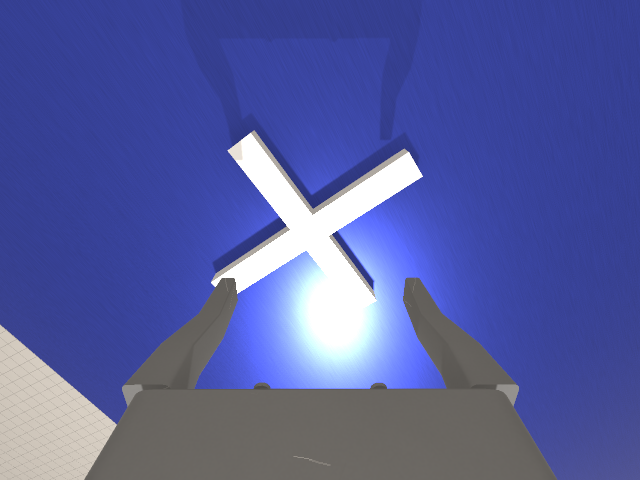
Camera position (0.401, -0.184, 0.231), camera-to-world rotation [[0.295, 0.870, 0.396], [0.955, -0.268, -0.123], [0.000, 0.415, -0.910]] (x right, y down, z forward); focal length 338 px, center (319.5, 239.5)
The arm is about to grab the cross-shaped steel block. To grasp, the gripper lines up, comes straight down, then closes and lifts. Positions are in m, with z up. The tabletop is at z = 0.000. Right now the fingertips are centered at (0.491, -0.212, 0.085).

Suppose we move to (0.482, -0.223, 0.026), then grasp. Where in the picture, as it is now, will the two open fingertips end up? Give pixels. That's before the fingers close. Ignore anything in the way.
(236, 233) and (364, 233)

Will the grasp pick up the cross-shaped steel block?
No

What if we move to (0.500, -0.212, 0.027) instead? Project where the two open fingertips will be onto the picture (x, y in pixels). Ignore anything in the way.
(261, 254) and (387, 254)

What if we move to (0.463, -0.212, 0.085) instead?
(213, 242) and (392, 242)

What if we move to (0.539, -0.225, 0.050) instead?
(259, 325) and (387, 325)

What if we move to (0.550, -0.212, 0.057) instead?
(281, 339) and (412, 339)
